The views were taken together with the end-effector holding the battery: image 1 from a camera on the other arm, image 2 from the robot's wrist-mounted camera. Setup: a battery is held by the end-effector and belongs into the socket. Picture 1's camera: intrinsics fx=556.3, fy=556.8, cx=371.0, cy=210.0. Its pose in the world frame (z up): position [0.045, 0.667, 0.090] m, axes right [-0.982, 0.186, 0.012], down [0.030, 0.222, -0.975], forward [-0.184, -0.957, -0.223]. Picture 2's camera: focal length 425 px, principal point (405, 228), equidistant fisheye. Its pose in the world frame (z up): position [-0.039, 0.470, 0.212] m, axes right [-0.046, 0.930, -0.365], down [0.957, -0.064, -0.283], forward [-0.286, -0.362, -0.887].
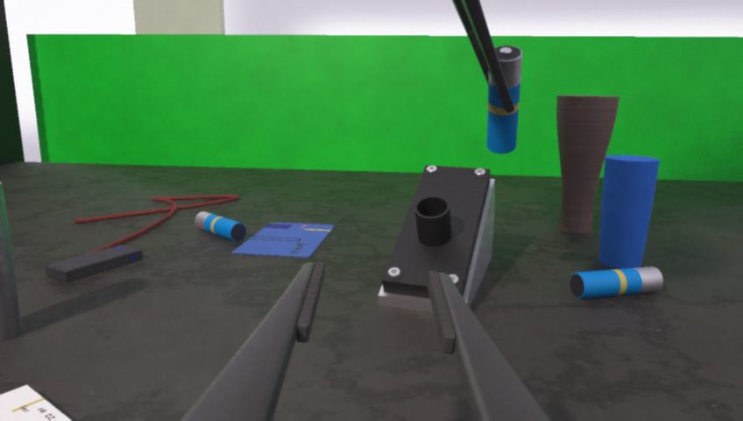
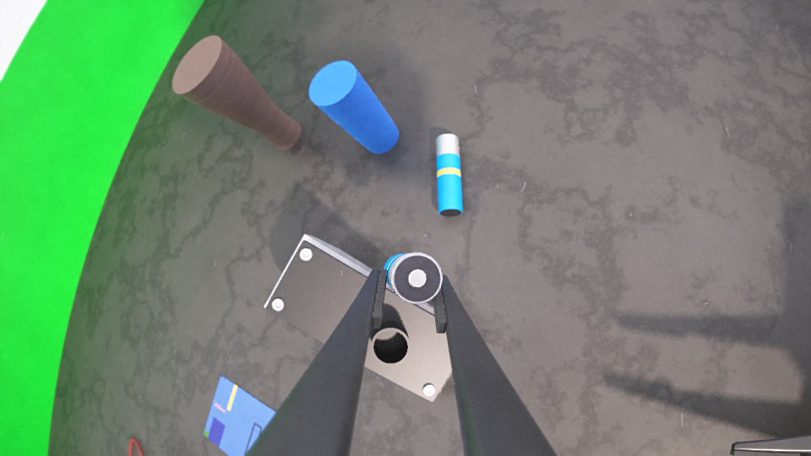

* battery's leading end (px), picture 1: (501, 145)
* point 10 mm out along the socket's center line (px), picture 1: (430, 192)
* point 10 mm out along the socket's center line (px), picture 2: (391, 352)
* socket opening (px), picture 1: (431, 206)
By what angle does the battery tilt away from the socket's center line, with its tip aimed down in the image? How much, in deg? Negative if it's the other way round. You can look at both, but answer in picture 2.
0.8
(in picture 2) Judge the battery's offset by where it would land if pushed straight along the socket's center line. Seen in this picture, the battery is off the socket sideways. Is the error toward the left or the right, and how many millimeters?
Toward the right, 4.0 mm
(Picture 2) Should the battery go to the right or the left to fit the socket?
It should go to the left.
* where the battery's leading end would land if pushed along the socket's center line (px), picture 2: (399, 268)
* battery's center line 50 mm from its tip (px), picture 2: (417, 278)
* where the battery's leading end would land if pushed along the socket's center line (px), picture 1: (501, 193)
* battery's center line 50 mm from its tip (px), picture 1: (505, 52)
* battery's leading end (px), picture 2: (401, 272)
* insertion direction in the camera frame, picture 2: [-0.05, 0.05, 1.00]
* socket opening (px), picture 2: (390, 347)
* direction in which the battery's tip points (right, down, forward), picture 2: [-0.10, 0.07, 0.99]
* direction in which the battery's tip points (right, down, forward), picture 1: [0.12, 0.74, 0.67]
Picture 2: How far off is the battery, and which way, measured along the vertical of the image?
37.2 mm toward the top
